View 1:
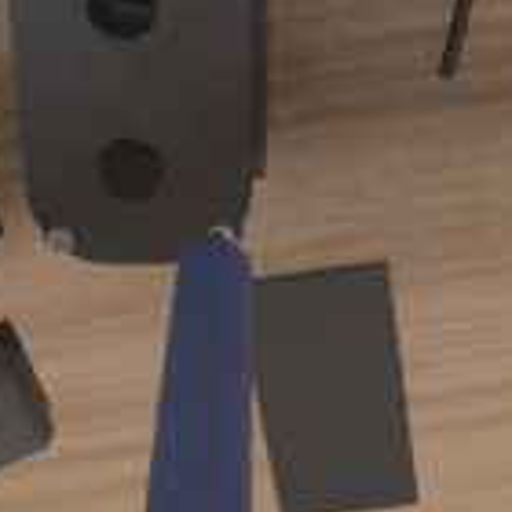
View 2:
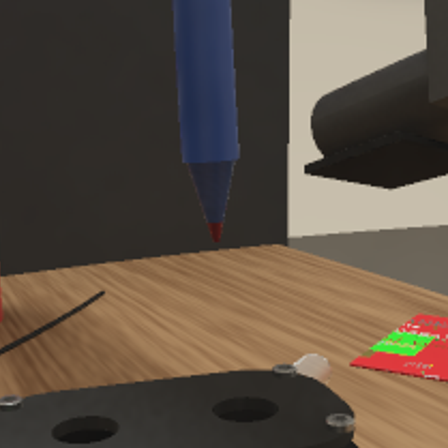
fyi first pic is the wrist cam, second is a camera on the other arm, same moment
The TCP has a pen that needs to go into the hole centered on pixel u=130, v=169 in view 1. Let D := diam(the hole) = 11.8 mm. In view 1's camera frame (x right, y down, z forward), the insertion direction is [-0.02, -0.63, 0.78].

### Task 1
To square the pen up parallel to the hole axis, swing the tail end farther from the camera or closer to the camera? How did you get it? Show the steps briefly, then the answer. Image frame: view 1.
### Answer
If it were straight, the pen would be seen about 25° from end-on
It's seen about 22° from end-on
Its tail end leans 25 - 22 = 3° closer to the camera, so its leading end points farther from the camera
=> farther
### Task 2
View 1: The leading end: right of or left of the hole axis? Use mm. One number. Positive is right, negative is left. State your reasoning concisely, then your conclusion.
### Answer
Leading end at (217, 232), hole at (130, 169)
Gap along the axis ≈ 27.4 mm
Pushed straight in, it lands at (226, 165)
Its miss has a component of 92.7 px right
Scale that way ≈ 5.93 px/mm
Offset = 92.7 / 5.93 = 15.6 mm
=> 15.6
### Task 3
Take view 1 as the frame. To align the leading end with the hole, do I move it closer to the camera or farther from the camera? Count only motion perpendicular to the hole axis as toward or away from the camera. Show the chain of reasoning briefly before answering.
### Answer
View 1: leading end at (217, 232), hole at (130, 169)
View 2: leading end at (216, 242), hole at (245, 409)
Let g be the gap along the axis, d the offset away from view 1's camera, and s the offset to the right in view 1
s ≈ 15.6 mm
In view 1 it looks 5.3 mm out along the axis: 0.38 g + 0.92 d - 0.09 s = 5.3
In view 2 it looks 31.2 mm out along the axis: 0.93 g + 0.02 d + 0.38 s = 31.2
Solving: g = 27.3 mm, d = -4.0 mm
=> farther
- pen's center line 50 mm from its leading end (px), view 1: (205, 393)
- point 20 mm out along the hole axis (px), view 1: (115, 216)
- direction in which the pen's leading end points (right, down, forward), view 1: [-0.05, -0.59, 0.81]
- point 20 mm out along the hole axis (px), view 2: (243, 299)
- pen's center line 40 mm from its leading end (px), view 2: (203, 28)
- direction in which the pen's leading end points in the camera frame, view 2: [0.05, 0.95, 0.32]
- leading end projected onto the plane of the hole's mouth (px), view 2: (219, 379)
